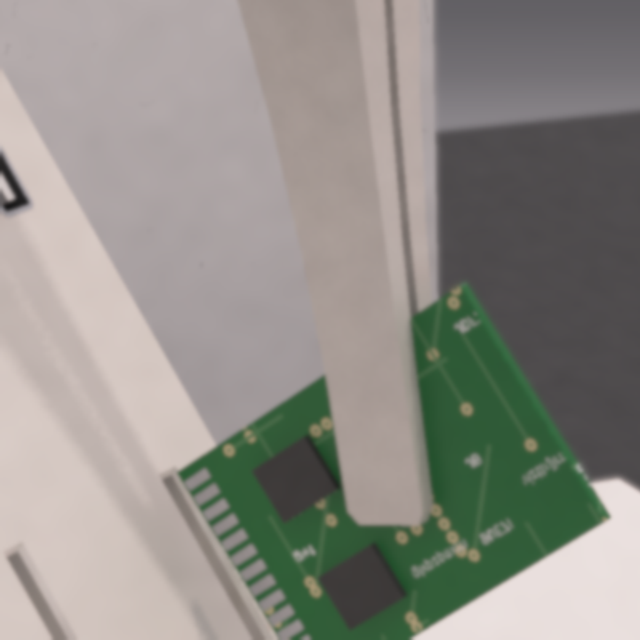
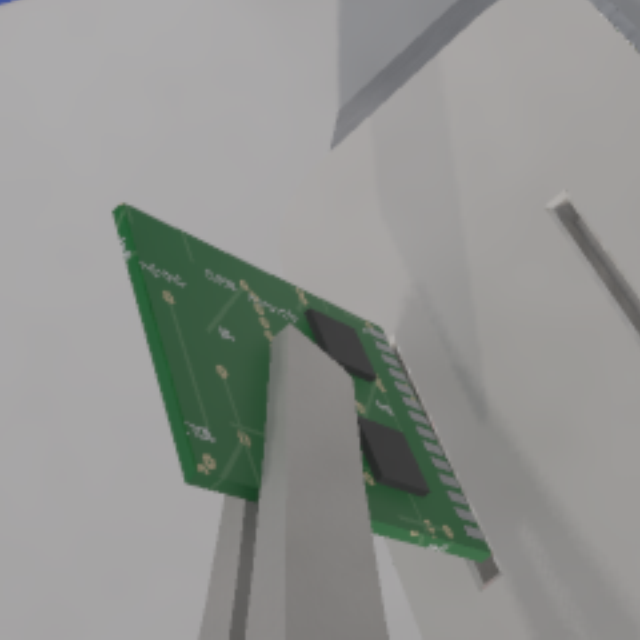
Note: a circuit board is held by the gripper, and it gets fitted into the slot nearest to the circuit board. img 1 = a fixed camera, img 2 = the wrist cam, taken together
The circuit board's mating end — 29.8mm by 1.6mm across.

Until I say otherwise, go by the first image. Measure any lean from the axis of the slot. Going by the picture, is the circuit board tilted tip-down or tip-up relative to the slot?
tip-down
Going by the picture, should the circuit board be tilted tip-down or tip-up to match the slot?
tip-up
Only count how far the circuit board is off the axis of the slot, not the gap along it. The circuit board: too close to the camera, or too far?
Too close
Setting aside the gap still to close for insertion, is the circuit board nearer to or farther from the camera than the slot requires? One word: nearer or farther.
nearer
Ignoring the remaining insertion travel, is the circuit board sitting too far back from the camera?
No.
